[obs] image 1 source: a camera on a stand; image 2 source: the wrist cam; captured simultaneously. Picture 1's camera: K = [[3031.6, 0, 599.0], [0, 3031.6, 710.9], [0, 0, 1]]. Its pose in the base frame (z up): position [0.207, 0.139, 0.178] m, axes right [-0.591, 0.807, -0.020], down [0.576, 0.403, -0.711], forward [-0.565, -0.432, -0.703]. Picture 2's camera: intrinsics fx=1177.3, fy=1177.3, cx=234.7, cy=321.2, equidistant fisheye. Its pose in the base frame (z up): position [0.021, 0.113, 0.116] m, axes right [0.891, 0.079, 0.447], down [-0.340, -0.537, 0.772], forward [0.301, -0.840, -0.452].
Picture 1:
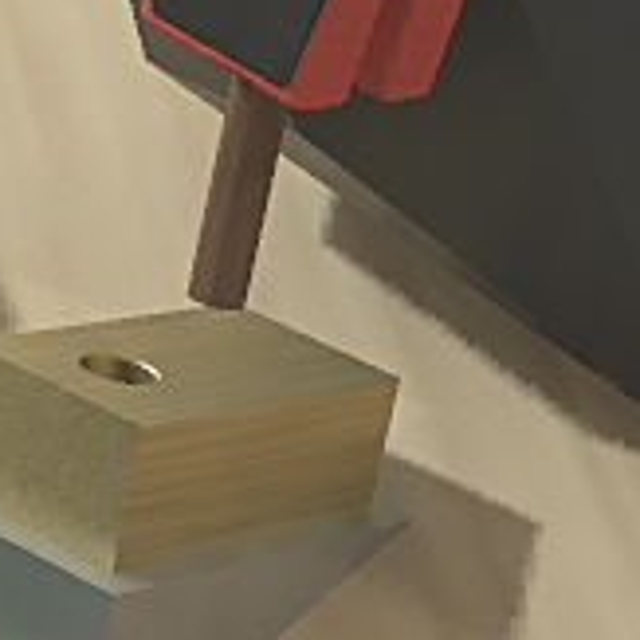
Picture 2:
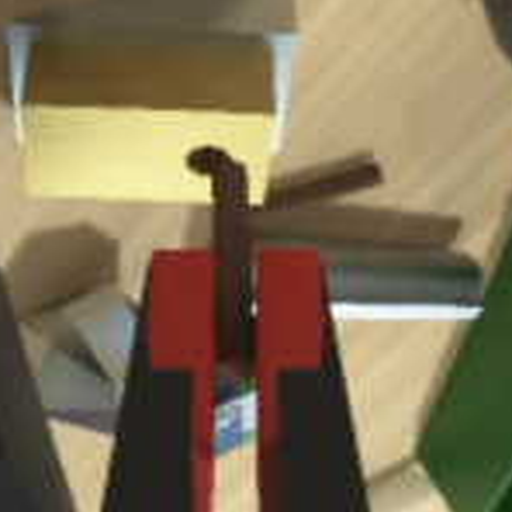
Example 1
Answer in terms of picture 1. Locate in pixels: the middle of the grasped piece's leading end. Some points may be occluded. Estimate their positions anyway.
(216, 299)
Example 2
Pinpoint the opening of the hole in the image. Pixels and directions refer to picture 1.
(119, 369)
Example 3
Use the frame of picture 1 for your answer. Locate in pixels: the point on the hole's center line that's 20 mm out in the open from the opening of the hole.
(165, 133)
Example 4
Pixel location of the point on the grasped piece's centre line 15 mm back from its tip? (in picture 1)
(255, 116)
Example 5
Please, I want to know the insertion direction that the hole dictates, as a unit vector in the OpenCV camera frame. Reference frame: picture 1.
[-0.24, 0.89, 0.38]
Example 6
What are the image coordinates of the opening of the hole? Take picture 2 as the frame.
(208, 161)
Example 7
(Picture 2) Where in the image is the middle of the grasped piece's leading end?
(229, 171)
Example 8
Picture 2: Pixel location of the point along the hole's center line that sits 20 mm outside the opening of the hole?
(207, 280)
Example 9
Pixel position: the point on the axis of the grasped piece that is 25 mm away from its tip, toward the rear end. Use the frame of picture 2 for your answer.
(235, 336)
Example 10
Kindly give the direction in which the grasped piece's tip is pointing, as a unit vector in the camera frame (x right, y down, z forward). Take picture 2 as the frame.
[-0.03, -0.83, 0.56]
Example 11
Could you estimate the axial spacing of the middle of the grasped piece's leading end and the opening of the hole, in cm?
0.99 cm
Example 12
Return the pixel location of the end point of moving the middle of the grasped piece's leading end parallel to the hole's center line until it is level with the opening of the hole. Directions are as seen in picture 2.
(229, 114)
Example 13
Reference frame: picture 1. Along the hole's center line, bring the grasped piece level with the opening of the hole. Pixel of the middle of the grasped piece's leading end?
(191, 416)
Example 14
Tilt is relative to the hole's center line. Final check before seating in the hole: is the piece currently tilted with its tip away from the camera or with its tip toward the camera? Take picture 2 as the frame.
It is tilted with its tip 1.5° away from the camera.
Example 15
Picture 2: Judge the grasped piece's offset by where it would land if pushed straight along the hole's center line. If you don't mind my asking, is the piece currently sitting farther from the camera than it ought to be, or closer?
closer
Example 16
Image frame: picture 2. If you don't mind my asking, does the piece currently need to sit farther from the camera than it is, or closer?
farther
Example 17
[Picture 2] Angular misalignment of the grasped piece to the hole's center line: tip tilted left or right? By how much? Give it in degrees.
left, 1.3°
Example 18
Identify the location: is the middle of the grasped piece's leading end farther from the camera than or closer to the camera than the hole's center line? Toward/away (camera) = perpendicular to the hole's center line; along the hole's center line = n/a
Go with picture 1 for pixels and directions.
closer
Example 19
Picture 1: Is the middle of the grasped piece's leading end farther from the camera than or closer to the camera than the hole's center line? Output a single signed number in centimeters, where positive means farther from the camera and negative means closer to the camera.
-0.77
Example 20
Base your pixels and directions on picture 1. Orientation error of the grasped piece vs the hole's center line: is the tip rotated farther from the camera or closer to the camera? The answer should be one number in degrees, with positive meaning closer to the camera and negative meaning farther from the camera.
-2.0
